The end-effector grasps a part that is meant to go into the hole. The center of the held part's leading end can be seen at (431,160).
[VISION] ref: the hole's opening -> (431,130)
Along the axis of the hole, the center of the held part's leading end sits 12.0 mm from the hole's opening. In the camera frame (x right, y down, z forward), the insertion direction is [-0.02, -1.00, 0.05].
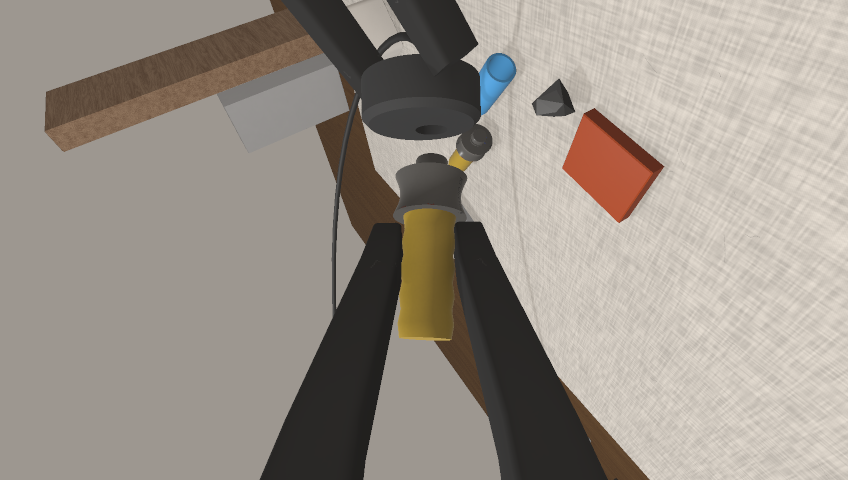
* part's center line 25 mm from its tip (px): (429,225)
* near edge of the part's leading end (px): (432,153)
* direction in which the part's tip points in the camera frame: [0.04, -0.96, 0.27]
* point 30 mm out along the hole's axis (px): (433,210)
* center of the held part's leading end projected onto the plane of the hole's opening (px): (431,127)

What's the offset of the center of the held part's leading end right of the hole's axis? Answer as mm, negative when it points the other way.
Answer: -0.1

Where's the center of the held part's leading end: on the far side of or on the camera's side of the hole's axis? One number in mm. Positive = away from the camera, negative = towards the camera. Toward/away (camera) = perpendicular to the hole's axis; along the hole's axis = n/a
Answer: -3.1

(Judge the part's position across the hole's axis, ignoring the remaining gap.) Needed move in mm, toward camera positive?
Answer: -3.1 mm

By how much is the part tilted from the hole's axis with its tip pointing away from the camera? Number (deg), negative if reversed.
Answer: 13

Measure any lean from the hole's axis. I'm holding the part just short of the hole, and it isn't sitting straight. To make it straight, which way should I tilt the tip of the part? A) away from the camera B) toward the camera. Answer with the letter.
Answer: B
